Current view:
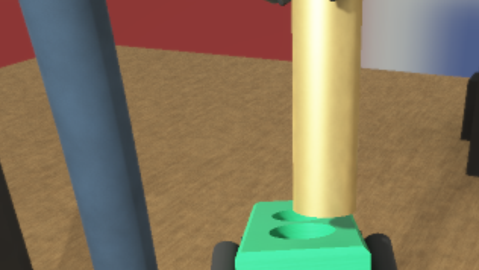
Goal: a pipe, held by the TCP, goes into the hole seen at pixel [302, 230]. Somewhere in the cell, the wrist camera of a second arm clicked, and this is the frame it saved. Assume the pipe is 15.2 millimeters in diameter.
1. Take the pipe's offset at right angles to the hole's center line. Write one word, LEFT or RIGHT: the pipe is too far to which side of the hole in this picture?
RIGHT
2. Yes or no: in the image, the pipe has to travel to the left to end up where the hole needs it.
Yes
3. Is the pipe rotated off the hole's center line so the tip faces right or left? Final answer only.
Left
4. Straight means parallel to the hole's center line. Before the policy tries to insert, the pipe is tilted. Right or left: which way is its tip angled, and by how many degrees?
Left, 3 degrees
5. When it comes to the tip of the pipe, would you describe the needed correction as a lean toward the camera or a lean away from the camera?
Toward
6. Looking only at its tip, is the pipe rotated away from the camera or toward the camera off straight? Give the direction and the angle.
Away from the camera, 4°
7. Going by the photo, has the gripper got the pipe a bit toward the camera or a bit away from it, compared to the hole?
A bit toward the camera, 5.2 mm.
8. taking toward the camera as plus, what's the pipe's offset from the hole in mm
+5.2 mm
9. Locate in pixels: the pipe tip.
(324, 208)
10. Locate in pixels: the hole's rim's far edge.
(302, 223)
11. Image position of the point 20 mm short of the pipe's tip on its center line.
(325, 125)
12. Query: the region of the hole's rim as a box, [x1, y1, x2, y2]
[268, 223, 335, 239]
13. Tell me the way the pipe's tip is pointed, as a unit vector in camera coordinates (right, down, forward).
[0.00, 0.94, 0.33]
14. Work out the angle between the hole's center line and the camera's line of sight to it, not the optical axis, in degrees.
77
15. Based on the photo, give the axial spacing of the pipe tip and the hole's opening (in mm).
6.4
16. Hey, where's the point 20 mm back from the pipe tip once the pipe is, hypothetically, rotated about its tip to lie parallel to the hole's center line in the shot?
(321, 124)
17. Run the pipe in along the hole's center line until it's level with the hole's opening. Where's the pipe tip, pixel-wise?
(325, 234)
